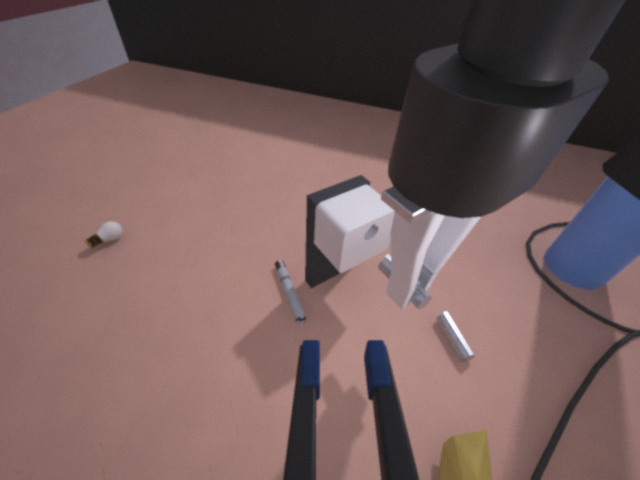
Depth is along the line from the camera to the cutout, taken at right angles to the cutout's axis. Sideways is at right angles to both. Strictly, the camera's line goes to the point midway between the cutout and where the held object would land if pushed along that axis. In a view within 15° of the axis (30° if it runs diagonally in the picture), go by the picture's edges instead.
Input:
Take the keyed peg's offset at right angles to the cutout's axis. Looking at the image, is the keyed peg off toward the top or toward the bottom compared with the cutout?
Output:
It's off toward the bottom of the image.

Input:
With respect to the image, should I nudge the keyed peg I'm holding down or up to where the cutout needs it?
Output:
up

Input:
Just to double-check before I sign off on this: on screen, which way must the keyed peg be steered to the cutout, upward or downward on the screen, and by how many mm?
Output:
Upward, 10.2 mm

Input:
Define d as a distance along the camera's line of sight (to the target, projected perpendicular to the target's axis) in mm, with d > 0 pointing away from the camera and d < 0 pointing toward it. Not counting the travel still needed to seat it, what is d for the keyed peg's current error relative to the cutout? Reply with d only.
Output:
10.6
